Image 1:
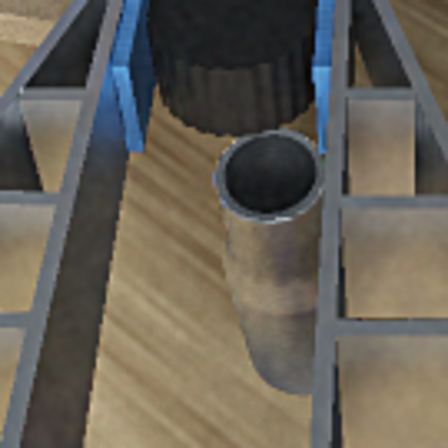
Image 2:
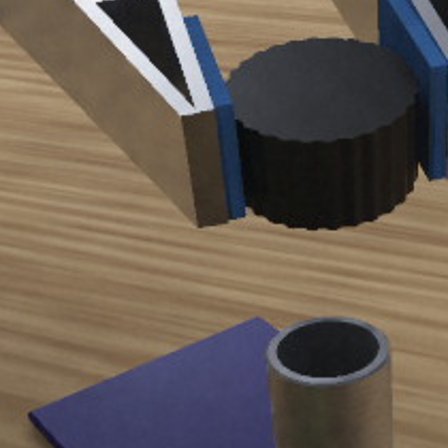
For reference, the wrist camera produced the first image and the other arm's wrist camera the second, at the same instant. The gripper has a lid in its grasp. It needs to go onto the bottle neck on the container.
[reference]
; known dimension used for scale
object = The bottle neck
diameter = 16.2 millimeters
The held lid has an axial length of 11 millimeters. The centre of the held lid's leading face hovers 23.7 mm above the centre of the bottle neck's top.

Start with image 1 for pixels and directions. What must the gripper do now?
Swing the lid's upper end 4° to the left and 9° nearer to the camera, pivoting on its bottom. Shift the lid 1.2 mm to the right. Then push it straight on.
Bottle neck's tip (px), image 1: (270, 173)
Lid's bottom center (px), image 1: (240, 76)
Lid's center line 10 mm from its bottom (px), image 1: (234, 17)
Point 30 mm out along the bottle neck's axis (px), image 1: (243, 42)
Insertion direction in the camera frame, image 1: [0.04, 0.63, 0.77]
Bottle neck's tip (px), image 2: (327, 348)
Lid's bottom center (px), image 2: (325, 173)
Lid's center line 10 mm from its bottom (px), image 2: (321, 97)
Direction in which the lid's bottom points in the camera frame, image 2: [0.05, 0.67, 0.74]
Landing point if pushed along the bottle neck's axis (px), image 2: (335, 344)
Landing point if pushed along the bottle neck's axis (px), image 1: (262, 176)
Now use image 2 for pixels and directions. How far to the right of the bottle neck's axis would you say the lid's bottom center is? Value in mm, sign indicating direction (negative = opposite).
1.0
